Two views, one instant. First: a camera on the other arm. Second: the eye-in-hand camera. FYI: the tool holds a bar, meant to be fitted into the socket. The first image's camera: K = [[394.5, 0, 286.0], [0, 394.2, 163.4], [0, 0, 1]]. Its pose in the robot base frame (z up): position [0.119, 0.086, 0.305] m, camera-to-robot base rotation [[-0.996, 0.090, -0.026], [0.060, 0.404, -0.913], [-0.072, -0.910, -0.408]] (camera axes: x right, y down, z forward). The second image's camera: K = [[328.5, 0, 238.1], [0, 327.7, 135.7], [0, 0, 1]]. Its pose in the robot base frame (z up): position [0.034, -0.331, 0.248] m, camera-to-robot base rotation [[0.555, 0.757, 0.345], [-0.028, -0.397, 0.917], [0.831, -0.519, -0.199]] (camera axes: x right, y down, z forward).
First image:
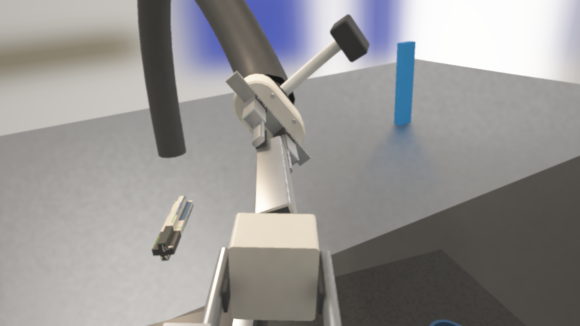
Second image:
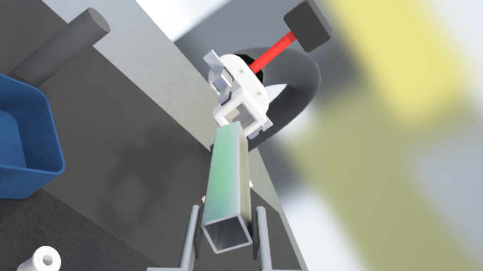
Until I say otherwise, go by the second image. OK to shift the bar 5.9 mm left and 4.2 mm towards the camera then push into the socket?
No. That move goes the wrong way. Tilt the bar's tail end 5° towards the camera, pivoting on its leading end. Turn it 19° counterclockwise, as seen from its tail end. Move the bar 5.9 mm right and 4.2 mm towards the camera. Then push it straight in.
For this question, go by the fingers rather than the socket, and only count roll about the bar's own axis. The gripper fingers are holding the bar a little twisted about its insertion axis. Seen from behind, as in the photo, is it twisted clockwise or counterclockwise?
Counterclockwise
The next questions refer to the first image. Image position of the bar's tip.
(277, 224)
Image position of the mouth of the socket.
(274, 246)
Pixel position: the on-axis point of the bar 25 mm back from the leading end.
(276, 202)
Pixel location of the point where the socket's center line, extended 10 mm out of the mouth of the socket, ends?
(275, 233)
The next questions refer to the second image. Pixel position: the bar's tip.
(232, 135)
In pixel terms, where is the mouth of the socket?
(239, 119)
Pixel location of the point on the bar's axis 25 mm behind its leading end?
(231, 149)
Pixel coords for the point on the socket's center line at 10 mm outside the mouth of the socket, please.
(239, 123)
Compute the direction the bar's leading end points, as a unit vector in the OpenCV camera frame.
[0.00, -0.42, 0.91]
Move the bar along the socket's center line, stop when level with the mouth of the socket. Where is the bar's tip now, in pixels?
(232, 123)
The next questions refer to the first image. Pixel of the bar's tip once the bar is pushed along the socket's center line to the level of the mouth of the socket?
(276, 259)
